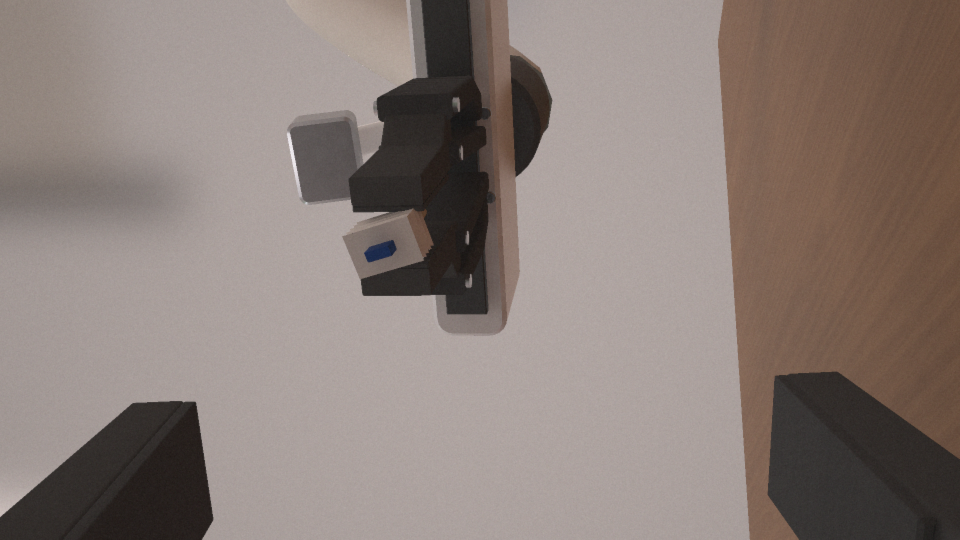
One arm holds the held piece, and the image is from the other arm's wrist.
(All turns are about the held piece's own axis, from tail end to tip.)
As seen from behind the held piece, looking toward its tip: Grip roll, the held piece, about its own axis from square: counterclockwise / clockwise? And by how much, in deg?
Clockwise, 15.9 degrees

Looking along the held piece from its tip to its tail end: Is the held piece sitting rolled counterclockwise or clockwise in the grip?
Counterclockwise

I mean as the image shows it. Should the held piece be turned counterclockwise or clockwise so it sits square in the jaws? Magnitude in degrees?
Clockwise, 15.9 degrees

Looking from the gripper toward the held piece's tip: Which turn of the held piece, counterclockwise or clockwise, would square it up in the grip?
Counterclockwise
